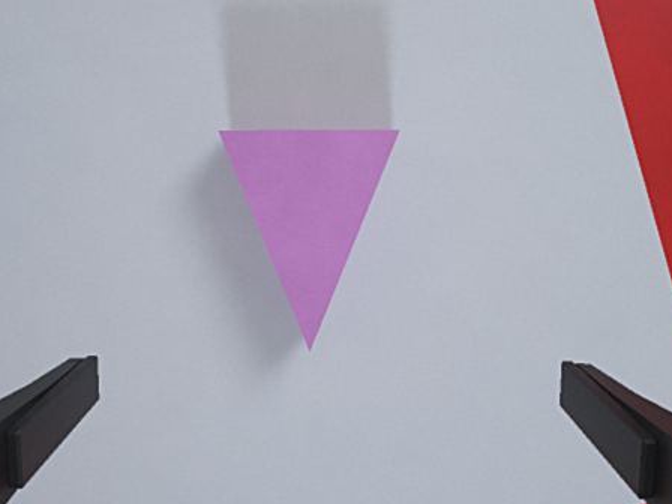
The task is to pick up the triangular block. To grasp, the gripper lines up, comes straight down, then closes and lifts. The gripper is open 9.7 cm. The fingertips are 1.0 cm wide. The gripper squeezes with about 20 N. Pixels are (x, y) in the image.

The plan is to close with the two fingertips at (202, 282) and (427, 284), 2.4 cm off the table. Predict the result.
It's held firmly, and lifts cleanly.
